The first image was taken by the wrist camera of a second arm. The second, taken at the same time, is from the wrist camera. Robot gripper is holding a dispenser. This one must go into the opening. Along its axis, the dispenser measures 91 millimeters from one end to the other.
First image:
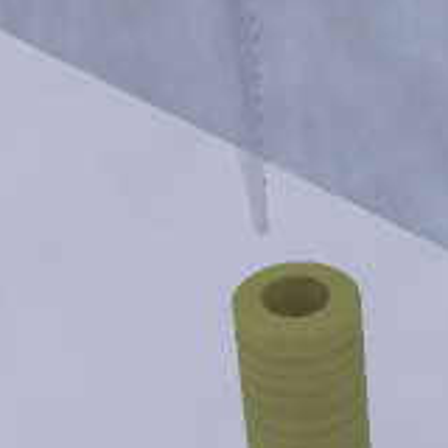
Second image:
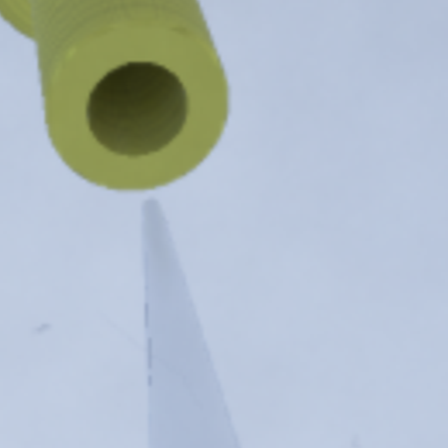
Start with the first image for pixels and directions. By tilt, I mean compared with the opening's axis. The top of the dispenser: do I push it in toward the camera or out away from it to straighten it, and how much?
In toward the camera, 5.9 degrees
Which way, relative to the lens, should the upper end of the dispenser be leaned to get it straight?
Toward the lens
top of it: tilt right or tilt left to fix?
right
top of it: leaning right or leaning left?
left
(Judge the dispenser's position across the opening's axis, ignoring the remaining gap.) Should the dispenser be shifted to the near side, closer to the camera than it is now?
Yes
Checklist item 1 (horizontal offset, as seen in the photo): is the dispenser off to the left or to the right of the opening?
Left
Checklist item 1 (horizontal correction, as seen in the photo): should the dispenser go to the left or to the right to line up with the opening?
Right
